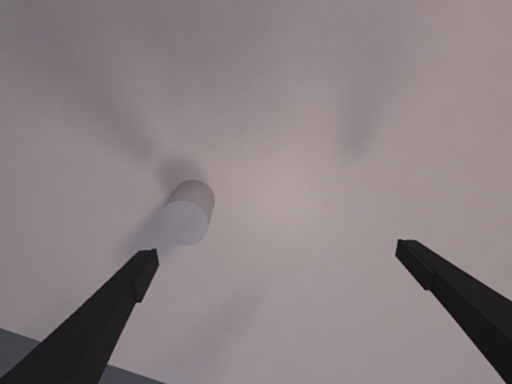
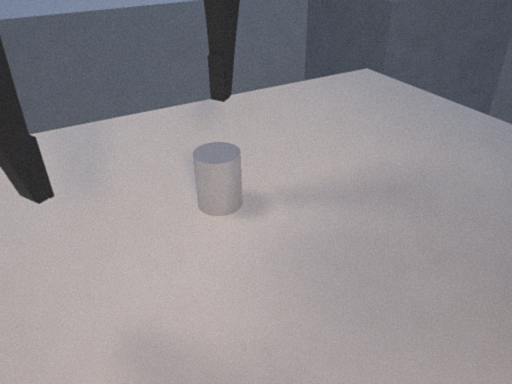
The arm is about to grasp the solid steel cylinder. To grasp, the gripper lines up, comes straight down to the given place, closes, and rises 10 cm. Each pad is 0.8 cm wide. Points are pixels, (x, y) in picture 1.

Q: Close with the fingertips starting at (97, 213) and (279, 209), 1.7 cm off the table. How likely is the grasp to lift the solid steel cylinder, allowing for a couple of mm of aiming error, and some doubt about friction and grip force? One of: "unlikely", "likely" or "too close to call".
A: likely
